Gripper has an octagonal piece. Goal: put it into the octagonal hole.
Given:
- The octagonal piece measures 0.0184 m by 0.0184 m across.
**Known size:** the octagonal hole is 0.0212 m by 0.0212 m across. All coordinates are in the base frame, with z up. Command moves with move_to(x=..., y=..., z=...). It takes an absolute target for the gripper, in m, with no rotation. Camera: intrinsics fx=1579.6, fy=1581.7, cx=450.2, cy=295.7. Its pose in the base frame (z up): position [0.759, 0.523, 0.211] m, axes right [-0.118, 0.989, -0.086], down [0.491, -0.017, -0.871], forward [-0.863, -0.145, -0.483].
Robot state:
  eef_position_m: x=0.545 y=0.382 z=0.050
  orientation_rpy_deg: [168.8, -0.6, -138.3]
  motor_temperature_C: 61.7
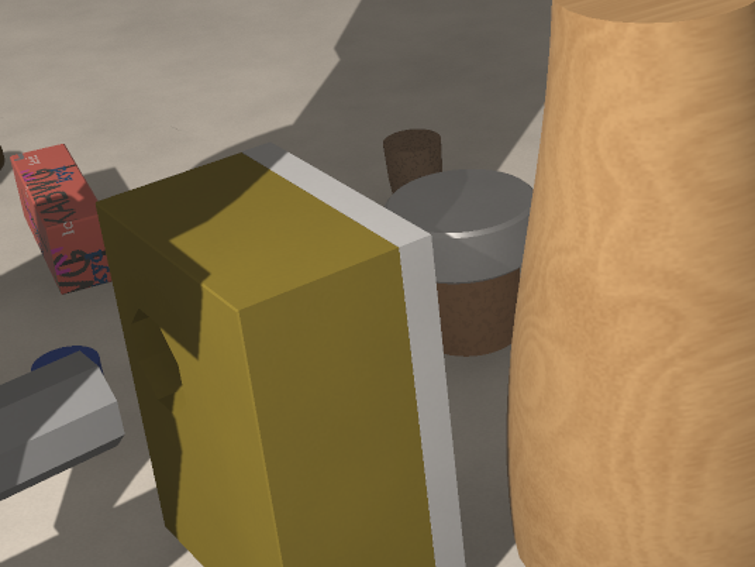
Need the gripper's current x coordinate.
0.545
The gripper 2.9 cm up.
move_to(x=0.545, y=0.382, z=0.079)
